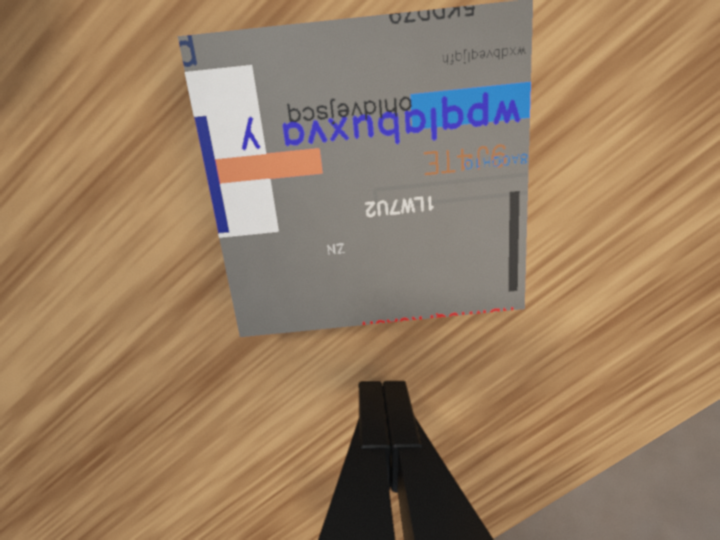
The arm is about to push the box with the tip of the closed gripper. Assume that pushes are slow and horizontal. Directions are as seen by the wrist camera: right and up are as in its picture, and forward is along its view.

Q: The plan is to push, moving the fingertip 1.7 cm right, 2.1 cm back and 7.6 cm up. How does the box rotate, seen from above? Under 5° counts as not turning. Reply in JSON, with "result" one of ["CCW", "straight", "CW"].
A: {"result": "CCW"}

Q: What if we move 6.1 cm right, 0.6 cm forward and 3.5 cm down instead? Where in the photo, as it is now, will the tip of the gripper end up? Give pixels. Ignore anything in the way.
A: [528, 479]
